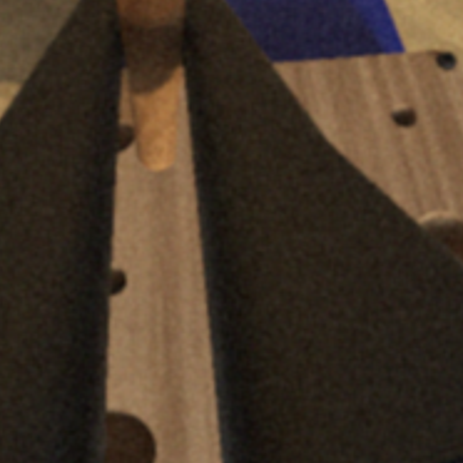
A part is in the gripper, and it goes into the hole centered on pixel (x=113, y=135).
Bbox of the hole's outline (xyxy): [91, 118, 134, 154]
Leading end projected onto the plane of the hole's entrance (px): (156, 166)
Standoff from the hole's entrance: 7 mm
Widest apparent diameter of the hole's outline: 43 px
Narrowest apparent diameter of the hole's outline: 36 px
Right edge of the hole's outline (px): (134, 134)
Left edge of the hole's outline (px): (91, 136)
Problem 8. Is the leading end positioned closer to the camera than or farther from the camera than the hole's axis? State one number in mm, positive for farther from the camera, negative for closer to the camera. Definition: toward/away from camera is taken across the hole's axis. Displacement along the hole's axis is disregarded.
-10
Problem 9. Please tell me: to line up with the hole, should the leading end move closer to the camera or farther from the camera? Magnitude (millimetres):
10 mm farther
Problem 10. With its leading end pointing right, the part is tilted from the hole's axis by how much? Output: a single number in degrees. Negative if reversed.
+1
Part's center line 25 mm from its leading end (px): (155, 116)
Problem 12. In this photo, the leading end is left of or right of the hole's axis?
Right
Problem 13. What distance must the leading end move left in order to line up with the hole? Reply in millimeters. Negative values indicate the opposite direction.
+10
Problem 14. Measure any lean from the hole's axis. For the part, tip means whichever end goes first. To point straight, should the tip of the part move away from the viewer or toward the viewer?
toward
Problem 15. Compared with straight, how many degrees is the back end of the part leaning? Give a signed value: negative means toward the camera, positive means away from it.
-11°
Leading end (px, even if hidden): (156, 153)
